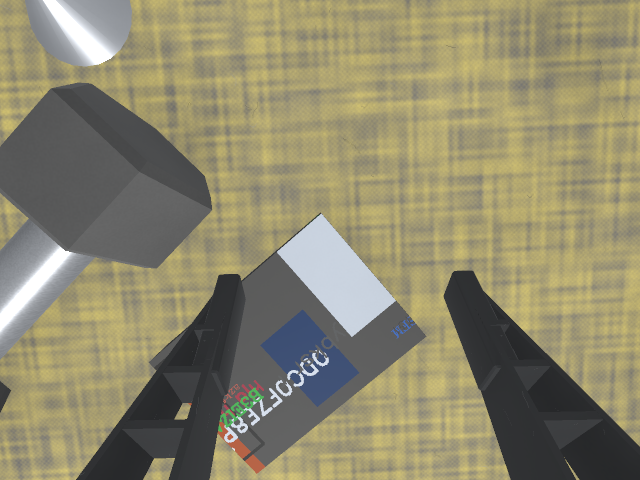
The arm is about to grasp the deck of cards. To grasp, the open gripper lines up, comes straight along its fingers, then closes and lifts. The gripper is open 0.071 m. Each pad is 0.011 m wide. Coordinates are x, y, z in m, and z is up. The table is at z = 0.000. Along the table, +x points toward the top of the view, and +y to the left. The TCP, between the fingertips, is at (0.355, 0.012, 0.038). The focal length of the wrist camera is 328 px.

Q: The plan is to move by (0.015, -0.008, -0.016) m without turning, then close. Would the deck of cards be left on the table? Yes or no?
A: Yes
